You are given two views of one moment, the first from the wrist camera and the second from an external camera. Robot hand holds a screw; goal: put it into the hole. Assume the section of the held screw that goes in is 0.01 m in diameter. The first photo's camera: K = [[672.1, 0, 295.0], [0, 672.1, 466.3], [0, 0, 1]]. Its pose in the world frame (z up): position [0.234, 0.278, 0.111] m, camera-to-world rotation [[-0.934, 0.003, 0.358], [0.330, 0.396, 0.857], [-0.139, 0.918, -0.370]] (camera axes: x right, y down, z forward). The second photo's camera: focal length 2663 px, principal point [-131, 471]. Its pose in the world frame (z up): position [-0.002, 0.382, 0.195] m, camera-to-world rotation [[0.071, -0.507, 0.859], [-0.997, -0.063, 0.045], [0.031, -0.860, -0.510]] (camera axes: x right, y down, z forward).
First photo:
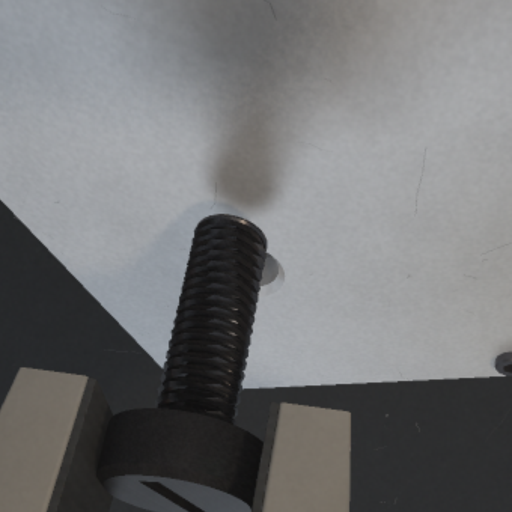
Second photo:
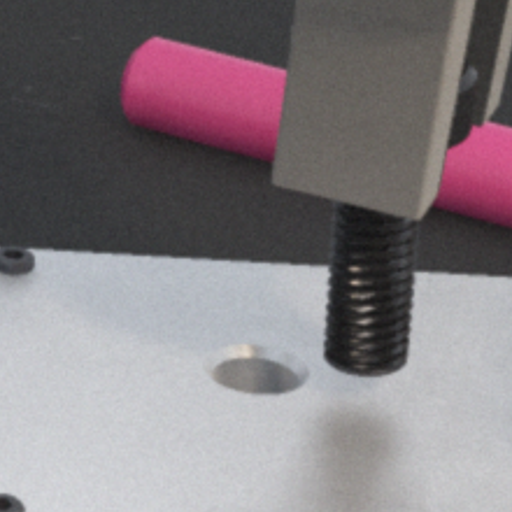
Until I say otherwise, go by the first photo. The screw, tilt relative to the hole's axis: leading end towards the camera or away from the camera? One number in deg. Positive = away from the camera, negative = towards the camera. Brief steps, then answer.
Leading end at [231, 237]
30 mm back along its center line: [188, 449]
If it were straight, that would be at [186, 443]
The difference has a component of 5.2 px away from the camera
At about 3.19 px/mm, that's 5.2 / 3.19 = 1.6 mm
Its tail end leans asin(1.6 / 30) = 3° that way, so its leading end points towards the camera
=> -3
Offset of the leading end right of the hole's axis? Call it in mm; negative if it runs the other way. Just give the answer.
-2.7
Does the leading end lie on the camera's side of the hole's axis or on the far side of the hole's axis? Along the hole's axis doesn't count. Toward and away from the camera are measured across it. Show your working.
The first photo: leading end at [231, 237], hole at [244, 271]
The second photo: leading end at [365, 359], hole at [256, 369]
Let g be the gap along the axis, d the offset away from the first photo's camera, and s the offset to the right in the first photo
s ≈ -2.7 mm
In the first photo it looks -3.9 mm out along the axis: 0.8 g + 0.6 d + 0.01 s = -3.9
In the second photo it looks 12.2 mm across the axis (right is positive): -0.9 d - 0.43 s = 12.2
Solving: g = 4.4 mm, d = -12.3 mm
=> camera's side
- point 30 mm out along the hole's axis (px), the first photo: [207, 452]
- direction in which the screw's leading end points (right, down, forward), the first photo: [0.14, -0.94, 0.32]
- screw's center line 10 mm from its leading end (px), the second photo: [371, 280]
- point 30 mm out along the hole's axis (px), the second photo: [284, 134]
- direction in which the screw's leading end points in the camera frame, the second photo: [0.02, 0.87, 0.49]
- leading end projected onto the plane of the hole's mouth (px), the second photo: [360, 392]
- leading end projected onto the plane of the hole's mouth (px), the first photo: [237, 211]
